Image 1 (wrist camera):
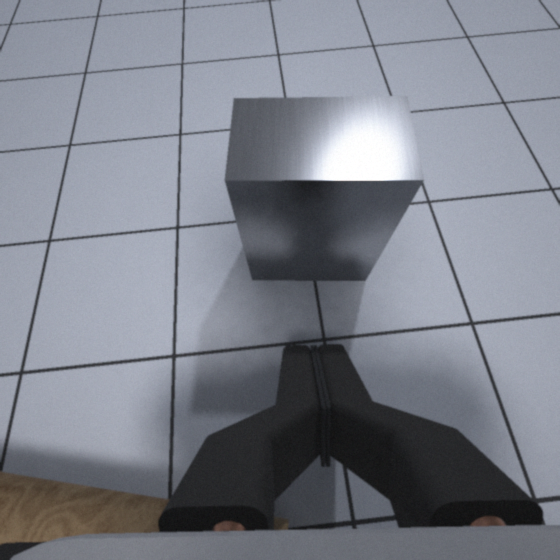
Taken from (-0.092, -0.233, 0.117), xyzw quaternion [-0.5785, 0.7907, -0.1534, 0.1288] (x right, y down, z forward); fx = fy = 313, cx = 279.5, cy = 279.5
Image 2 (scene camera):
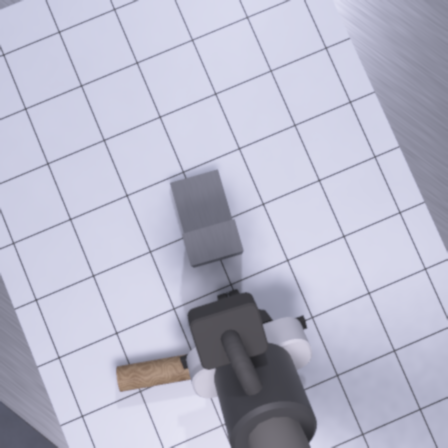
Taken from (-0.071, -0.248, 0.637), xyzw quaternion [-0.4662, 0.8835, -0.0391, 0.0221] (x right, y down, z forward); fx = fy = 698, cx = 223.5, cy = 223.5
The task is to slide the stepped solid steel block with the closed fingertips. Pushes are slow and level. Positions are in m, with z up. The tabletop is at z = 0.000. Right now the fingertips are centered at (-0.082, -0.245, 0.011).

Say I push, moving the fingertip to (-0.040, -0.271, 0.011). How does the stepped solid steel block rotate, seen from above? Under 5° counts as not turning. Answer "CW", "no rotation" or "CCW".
CCW
